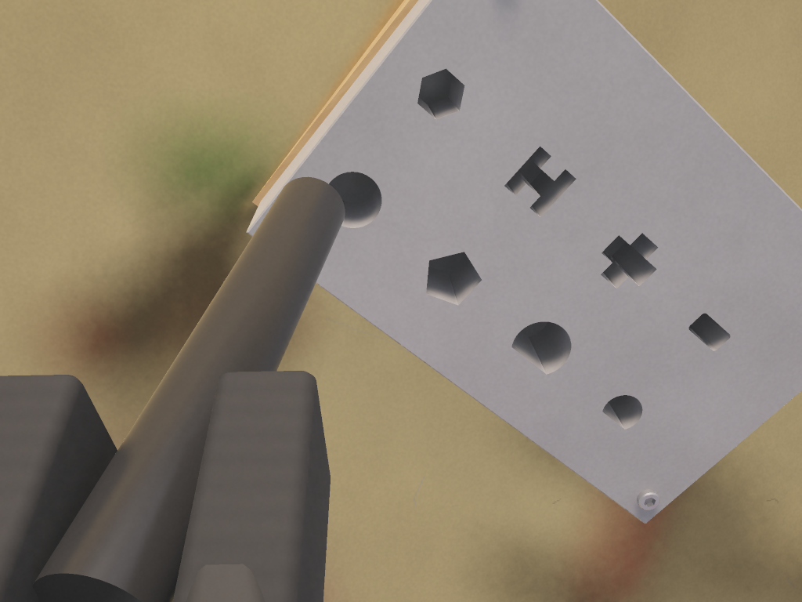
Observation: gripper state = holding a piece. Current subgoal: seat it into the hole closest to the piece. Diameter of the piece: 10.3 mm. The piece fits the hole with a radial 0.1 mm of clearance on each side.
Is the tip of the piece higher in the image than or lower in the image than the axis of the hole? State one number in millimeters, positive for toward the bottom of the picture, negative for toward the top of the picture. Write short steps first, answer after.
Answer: Tip at (311, 208), hole at (352, 200)
Gap along the axis ≈ 22.5 mm
Pushed straight in, it lands at (319, 173)
Its miss has a component of 27.8 px toward the top of the picture
Scale that way ≈ 5.42 px/mm
Offset = 27.8 / 5.42 = 5.1 mm
Final answer: -5.1
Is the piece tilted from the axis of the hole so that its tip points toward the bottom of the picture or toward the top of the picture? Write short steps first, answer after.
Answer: Tip at (311, 208)
50 mm back along its center line: (178, 456)
If it were straight, that would be at (276, 369)
The difference has a component of 98.0 px toward the bottom of the picture
At about 9.44 px/mm, that's 98.0 / 9.44 = 10.4 mm
Its back end leans asin(10.4 / 50) = 12° that way, so its tip points toward the top of the picture
Final answer: Up
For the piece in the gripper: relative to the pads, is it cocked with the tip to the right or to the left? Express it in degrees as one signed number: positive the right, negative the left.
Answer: +10
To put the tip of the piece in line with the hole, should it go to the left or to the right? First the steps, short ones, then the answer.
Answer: Tip at (311, 208), hole at (352, 200)
Gap along the axis ≈ 22.5 mm
Pushed straight in, it lands at (319, 173)
Its miss has a component of 32.6 px to the left
Scale that way ≈ 5.53 px/mm
Offset = 32.6 / 5.53 = 5.9 mm
Final answer: Right
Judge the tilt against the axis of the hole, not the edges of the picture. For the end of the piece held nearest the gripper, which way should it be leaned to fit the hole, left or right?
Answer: right
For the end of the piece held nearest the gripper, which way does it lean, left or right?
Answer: left
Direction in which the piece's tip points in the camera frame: [0.15, -0.58, 0.80]
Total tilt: 17 degrees
